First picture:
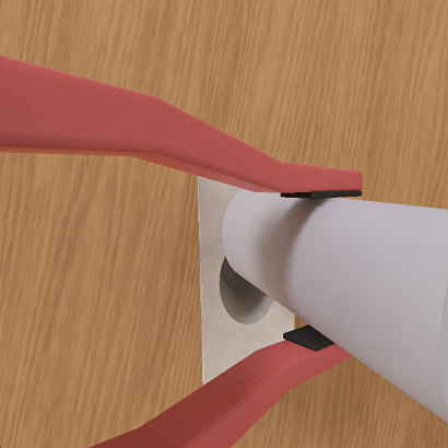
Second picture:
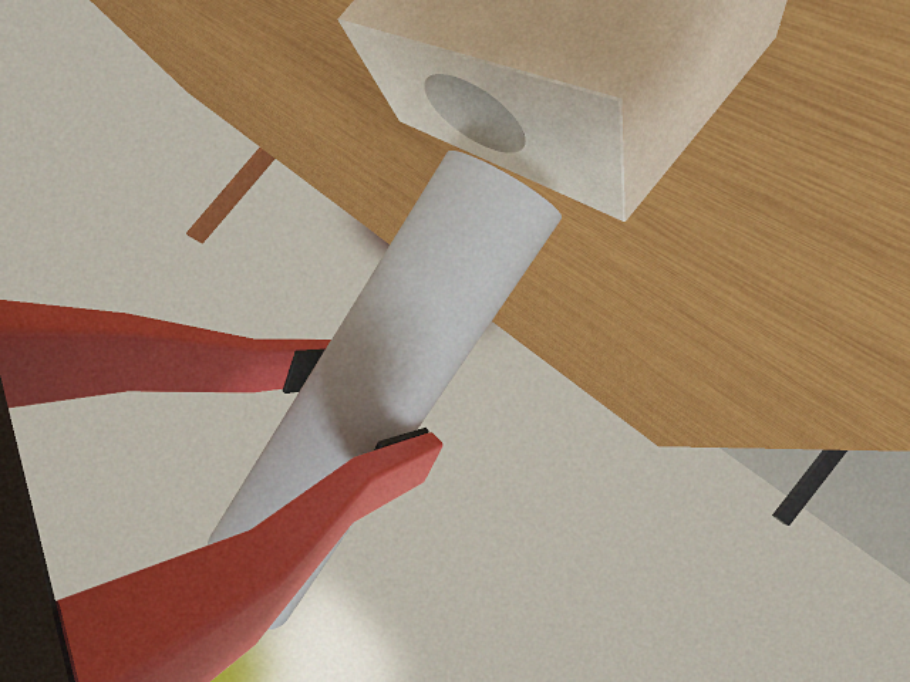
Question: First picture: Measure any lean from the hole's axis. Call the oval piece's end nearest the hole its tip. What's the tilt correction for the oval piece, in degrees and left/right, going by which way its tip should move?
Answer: 11.8° right

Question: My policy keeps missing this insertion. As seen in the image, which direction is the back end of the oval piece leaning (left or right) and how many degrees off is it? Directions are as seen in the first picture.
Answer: Right, 11.8 degrees

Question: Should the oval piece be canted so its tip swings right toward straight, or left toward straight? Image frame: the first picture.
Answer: Right

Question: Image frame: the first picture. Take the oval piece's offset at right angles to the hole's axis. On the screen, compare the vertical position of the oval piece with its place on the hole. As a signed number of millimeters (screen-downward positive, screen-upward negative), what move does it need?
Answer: +23.8 mm
